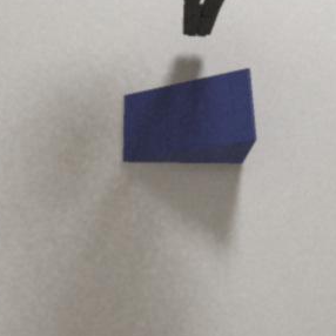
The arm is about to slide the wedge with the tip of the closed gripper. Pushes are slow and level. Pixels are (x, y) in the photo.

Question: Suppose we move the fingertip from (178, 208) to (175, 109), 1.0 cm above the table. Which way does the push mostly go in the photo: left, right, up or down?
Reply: up

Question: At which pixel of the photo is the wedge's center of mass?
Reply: (201, 120)

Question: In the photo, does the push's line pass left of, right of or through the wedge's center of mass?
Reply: Left of it

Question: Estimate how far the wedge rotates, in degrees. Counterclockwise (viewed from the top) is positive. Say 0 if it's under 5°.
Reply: -37
